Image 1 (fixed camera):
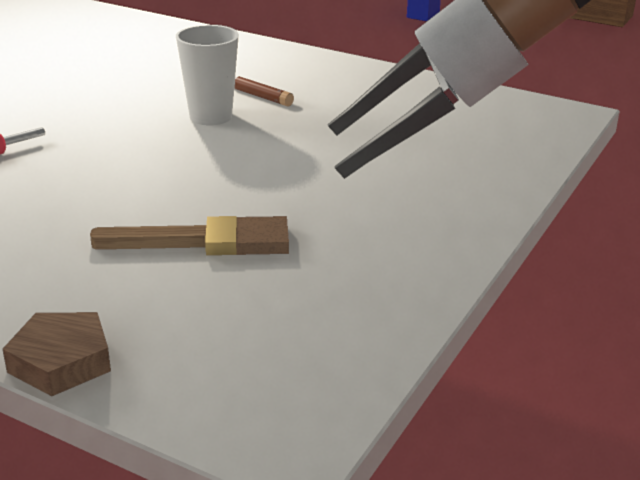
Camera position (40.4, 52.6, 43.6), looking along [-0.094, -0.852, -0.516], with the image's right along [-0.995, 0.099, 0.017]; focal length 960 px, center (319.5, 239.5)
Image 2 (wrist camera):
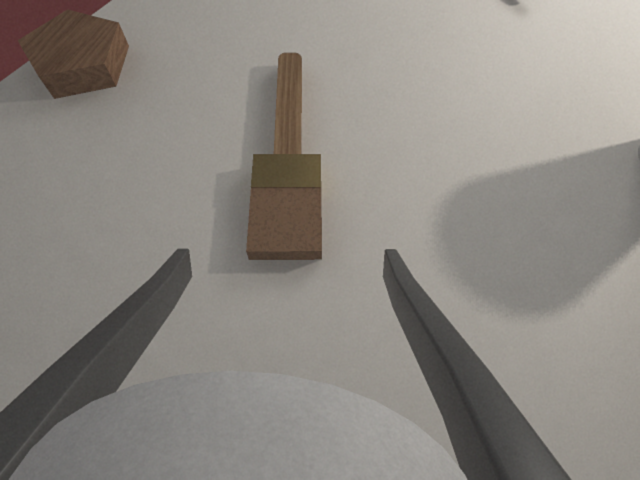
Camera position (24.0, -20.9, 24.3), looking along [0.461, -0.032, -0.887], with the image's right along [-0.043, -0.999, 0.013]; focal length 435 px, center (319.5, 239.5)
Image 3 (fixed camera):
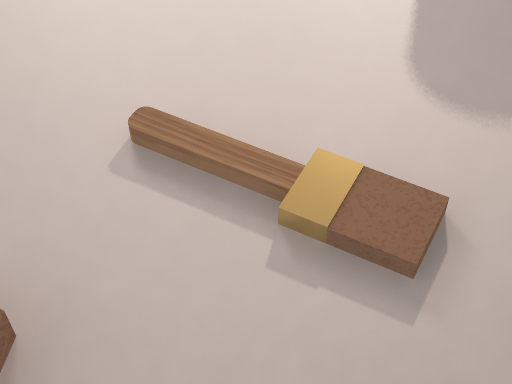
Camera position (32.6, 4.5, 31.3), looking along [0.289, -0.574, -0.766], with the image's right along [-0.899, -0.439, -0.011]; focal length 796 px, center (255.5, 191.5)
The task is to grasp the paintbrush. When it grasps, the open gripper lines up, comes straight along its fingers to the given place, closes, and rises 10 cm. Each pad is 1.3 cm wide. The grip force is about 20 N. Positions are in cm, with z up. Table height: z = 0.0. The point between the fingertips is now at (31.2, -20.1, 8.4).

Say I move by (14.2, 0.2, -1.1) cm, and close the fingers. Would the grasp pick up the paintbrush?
No.

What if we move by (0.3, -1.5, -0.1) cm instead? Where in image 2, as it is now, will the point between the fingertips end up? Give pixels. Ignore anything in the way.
(324, 255)

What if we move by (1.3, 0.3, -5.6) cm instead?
(287, 284)
